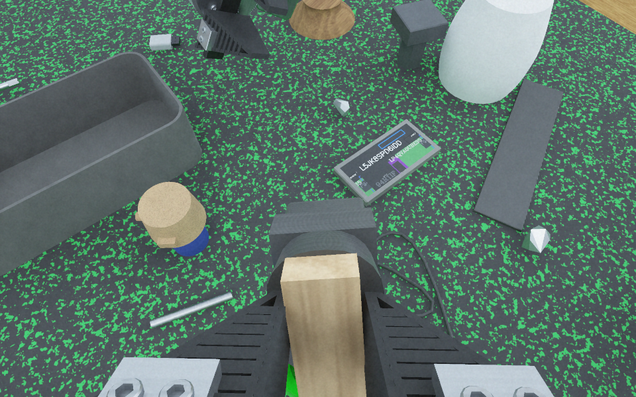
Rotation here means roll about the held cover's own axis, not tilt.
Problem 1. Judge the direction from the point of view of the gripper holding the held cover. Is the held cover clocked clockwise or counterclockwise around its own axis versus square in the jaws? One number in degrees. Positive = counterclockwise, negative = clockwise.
5
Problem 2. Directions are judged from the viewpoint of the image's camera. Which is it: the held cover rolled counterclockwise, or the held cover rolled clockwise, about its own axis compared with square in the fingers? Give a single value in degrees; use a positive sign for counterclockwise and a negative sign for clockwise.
5
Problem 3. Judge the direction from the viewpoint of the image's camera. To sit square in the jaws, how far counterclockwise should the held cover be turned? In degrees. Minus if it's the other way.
-5
